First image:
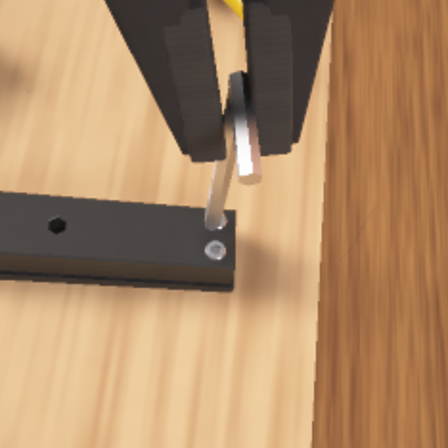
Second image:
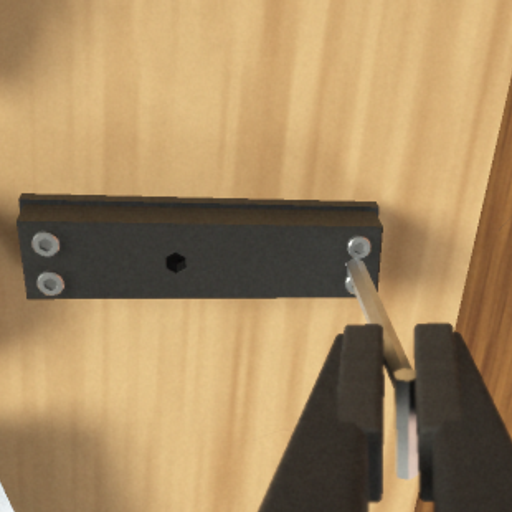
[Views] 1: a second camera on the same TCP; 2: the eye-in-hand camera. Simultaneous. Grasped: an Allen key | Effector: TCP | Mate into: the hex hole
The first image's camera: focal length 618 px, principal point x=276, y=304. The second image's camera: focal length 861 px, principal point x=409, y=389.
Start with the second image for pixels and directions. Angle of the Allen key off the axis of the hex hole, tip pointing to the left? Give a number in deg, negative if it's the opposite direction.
0

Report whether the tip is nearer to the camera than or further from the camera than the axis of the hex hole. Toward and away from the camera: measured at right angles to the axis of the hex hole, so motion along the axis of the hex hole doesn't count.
Further

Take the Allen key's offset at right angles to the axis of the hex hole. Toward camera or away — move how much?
6.4 mm toward the camera.

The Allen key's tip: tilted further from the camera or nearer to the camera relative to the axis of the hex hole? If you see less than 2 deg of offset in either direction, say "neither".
neither

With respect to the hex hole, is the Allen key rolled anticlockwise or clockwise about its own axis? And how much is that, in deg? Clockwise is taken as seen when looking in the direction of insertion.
6 deg anticlockwise
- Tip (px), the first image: x=211, y=223
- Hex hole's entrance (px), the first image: x=57, y=225
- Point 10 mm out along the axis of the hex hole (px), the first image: x=51, y=206
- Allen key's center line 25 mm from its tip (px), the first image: x=222, y=172
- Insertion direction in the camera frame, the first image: [-0.19, 0.33, 0.92]
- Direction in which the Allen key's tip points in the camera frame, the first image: [-0.19, 0.33, 0.92]
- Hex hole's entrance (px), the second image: x=176, y=263
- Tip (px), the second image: x=354, y=266
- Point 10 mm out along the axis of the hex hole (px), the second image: x=175, y=281
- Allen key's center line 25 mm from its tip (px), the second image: x=375, y=314
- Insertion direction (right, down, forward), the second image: [-0.22, -0.50, 0.84]
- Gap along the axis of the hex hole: 4.8 mm
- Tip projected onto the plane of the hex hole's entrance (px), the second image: x=351, y=258
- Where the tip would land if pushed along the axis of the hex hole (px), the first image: x=210, y=231

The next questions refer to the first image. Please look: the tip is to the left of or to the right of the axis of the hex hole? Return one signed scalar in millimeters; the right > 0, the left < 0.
38.9

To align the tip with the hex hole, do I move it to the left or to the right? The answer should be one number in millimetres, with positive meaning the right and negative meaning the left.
-38.9
